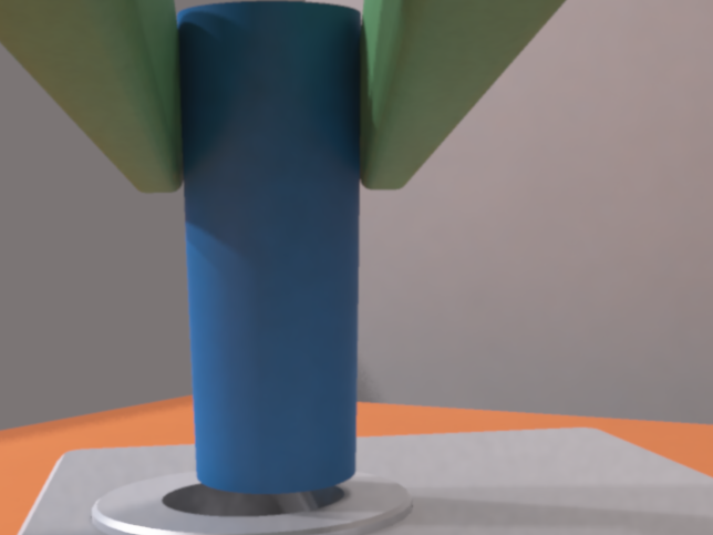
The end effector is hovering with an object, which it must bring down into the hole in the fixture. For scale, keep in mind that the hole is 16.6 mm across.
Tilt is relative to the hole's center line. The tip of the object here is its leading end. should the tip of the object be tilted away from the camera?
no
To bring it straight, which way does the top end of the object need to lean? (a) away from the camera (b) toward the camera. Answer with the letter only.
a
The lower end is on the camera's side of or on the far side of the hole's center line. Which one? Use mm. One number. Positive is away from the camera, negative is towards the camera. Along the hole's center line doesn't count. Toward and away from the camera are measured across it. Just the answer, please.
0.6
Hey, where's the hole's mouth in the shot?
(253, 495)
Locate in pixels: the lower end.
(276, 472)
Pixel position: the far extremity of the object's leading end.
(275, 453)
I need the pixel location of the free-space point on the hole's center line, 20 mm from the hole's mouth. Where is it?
(251, 275)
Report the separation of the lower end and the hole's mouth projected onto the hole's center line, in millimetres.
1.9
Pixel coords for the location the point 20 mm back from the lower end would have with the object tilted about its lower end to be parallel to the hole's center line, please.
(273, 253)
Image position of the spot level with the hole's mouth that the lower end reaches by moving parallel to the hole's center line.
(276, 493)
